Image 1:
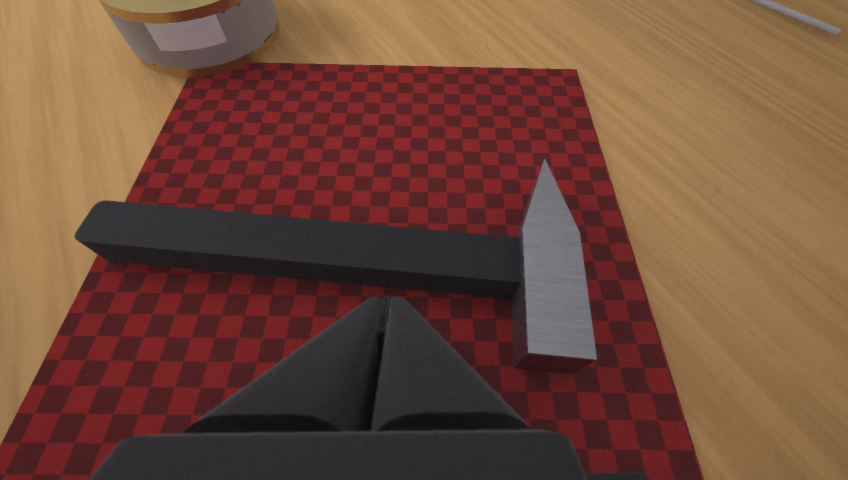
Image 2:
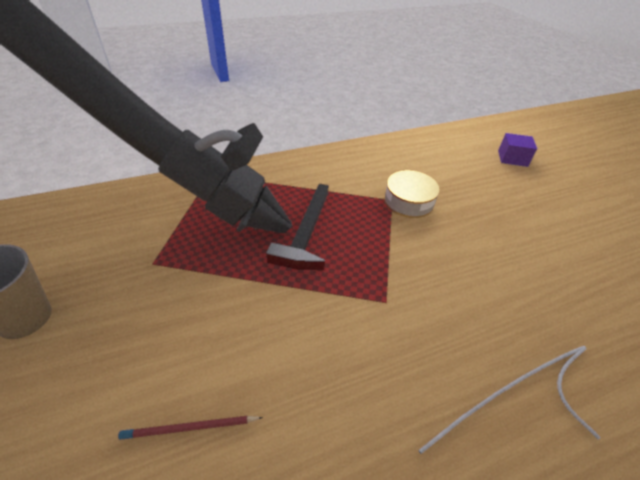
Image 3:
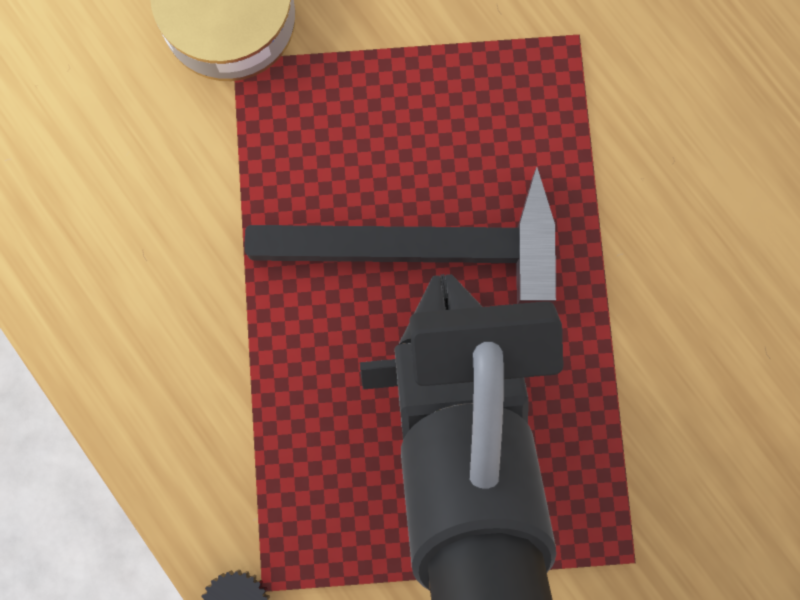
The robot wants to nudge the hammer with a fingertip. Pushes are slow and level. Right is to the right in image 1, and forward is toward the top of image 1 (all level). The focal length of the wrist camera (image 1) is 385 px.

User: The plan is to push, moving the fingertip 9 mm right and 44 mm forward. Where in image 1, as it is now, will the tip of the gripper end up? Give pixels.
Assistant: [413, 213]

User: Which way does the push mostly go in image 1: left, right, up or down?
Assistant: up

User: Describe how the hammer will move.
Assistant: It slides, and turns clockwise by about 30° (seen from above).
